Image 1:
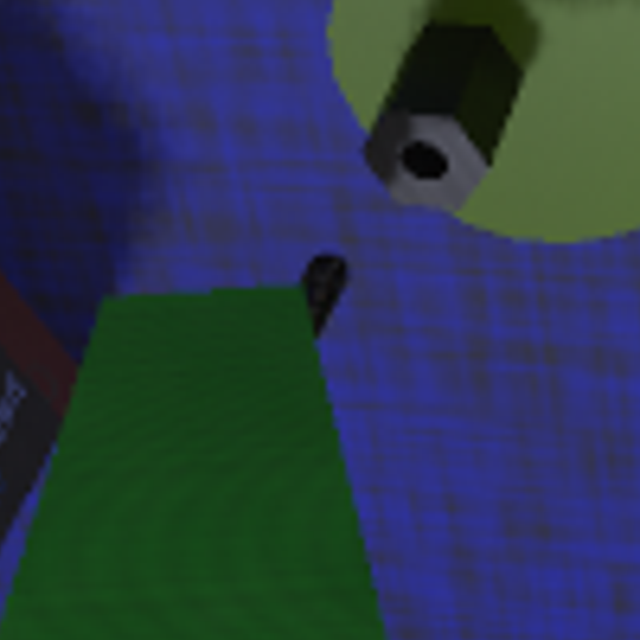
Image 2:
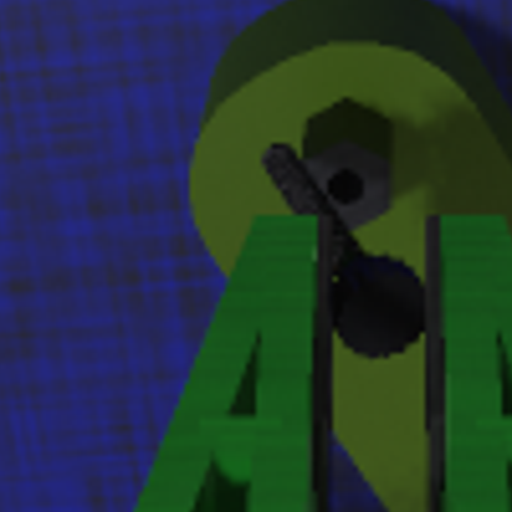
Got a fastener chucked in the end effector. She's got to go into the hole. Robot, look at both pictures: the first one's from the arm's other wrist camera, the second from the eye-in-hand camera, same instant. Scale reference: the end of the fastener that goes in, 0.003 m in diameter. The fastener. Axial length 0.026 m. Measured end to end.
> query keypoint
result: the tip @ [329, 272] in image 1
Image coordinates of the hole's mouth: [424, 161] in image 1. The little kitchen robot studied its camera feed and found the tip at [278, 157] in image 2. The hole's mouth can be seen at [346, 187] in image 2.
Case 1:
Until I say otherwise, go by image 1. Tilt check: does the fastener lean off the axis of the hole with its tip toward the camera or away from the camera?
Away
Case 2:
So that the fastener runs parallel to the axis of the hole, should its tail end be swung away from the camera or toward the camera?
Away
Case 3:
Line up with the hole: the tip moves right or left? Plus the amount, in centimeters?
0.29 cm right
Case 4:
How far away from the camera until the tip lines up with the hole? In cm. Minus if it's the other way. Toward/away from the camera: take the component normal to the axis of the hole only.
-0.69
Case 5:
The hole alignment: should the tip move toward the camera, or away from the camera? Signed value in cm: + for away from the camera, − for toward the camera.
-0.69
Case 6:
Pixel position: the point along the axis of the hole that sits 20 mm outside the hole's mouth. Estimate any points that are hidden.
[340, 363]
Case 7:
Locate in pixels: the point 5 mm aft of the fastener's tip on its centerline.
[313, 300]
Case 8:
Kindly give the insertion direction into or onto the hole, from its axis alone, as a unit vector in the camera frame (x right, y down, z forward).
[0.31, -0.65, 0.69]
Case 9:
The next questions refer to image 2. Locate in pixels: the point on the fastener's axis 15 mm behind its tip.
[335, 243]
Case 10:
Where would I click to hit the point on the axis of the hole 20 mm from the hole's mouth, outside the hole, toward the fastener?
[342, 287]
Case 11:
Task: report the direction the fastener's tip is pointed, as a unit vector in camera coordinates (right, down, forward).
[-0.33, -0.45, 0.83]
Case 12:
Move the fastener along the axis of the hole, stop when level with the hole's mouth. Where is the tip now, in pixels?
[281, 131]
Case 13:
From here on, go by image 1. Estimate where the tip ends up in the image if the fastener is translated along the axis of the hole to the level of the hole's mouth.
[354, 215]
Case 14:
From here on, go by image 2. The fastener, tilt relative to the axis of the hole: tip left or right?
Left
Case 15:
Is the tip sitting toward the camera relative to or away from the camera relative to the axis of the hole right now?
Toward
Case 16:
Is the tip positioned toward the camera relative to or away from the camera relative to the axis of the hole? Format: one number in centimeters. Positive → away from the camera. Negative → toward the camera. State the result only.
-0.47
